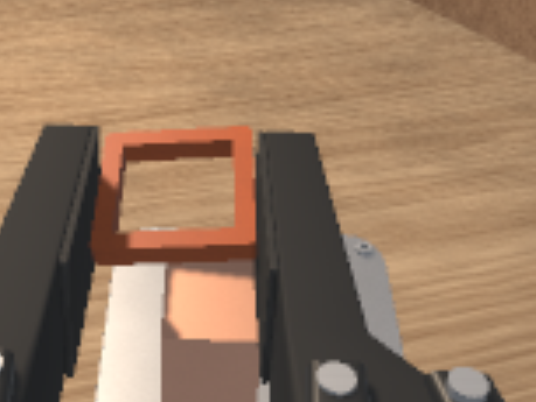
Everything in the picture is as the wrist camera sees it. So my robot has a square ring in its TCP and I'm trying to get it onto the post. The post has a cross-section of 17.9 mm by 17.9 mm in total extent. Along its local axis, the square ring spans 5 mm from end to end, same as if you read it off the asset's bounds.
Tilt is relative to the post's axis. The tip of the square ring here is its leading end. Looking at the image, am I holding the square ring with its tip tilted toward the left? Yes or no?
No

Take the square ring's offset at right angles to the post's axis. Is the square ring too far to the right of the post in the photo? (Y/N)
N

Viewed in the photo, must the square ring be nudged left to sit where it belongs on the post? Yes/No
No

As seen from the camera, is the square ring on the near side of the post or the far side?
far

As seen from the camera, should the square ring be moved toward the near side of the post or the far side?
near

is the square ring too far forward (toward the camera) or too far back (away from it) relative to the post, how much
too far back, 10.7 mm
